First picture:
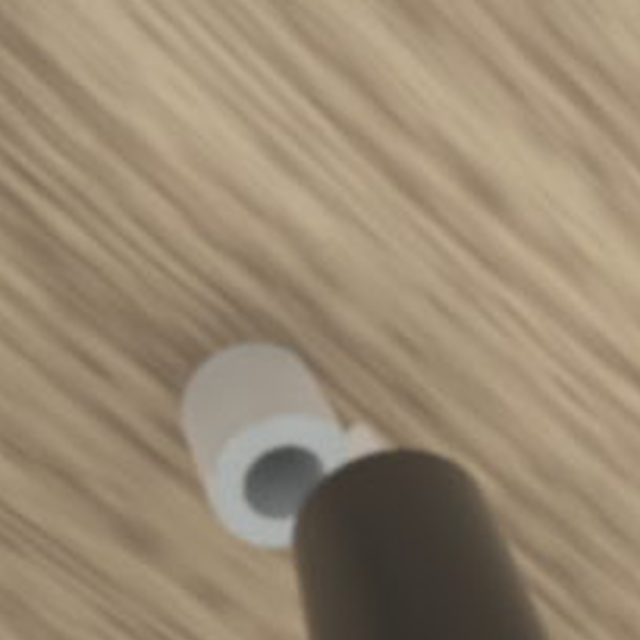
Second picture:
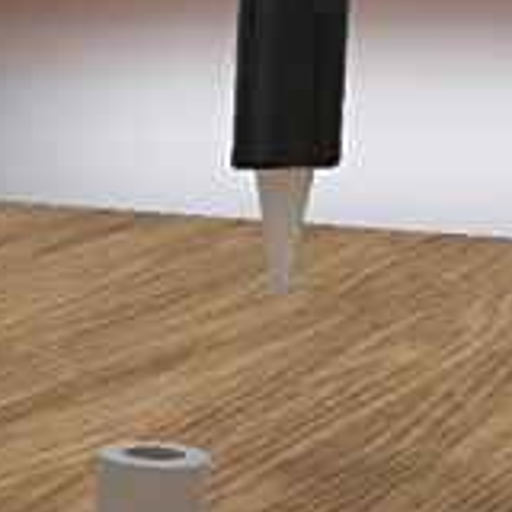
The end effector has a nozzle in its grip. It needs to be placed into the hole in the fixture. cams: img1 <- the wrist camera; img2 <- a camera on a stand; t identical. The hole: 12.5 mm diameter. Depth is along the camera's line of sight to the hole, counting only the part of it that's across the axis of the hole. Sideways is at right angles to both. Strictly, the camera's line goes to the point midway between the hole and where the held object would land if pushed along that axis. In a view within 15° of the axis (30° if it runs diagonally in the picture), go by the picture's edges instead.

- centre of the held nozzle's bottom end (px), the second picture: (278, 295)
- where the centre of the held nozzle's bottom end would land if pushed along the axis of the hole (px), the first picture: (299, 336)
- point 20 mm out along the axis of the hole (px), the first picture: (315, 550)
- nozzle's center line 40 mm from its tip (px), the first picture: (412, 609)
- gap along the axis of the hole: 31.6 mm
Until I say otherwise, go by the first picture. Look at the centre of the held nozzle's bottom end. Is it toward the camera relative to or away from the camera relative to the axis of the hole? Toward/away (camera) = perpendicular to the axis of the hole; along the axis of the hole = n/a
toward
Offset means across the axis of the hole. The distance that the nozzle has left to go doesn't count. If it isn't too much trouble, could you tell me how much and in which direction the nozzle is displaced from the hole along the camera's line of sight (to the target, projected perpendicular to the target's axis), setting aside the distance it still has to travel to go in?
19.8 mm toward the camera
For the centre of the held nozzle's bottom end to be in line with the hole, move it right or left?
left
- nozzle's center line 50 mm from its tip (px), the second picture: (291, 36)
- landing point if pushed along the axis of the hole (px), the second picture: (262, 450)
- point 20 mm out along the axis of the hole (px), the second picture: (162, 355)
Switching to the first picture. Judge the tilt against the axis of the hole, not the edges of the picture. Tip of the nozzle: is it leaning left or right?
Right.
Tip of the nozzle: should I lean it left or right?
Left.
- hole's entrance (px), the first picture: (284, 483)
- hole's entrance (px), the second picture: (154, 453)
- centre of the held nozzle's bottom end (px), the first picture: (358, 433)
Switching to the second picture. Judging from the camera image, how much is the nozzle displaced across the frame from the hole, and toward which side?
20.9 mm toward the right
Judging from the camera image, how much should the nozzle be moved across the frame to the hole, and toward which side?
20.9 mm toward the left
